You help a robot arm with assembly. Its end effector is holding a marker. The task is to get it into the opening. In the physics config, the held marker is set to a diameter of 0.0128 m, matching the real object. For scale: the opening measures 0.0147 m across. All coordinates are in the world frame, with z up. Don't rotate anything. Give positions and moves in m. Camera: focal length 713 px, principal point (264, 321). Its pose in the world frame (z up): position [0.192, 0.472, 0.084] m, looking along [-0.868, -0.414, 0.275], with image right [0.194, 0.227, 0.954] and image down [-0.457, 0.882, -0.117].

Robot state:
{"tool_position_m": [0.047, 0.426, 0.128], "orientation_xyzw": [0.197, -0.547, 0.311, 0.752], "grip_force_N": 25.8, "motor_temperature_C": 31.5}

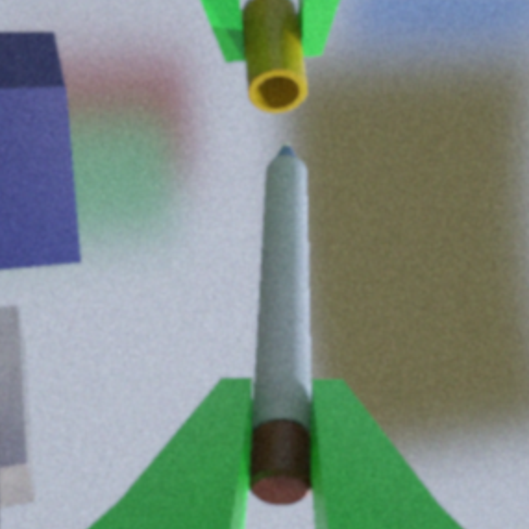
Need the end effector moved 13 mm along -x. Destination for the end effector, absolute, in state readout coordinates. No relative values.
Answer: [0.034, 0.426, 0.128]
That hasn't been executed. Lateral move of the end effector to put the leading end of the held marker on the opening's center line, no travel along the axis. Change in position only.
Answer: [0.010, -0.001, -0.004]
